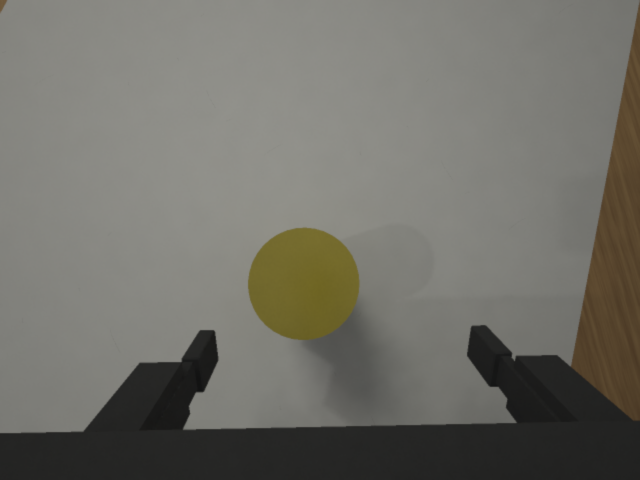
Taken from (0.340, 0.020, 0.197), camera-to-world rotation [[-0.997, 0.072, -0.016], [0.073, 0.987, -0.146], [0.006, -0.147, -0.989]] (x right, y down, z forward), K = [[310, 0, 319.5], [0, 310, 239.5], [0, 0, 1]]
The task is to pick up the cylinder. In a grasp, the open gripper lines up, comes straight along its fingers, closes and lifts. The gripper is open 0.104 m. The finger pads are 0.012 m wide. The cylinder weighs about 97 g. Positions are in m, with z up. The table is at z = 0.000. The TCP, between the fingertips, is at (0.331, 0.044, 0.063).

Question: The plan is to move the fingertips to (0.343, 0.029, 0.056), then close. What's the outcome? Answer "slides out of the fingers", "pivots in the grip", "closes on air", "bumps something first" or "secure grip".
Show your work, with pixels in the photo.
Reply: Open fingertips: (194, 310) and (429, 306)
Their height above the table: 0.056 m
Way in: clear.
The fingers overlap it by 0.026 m from their tips.
Width at the pads: 0.039 m
Once gripped, the pads press on it about 15° from head-on.
Weight: about 97 g
Center of mass: (307, 283)
The pads can hold that.
Answer: secure grip
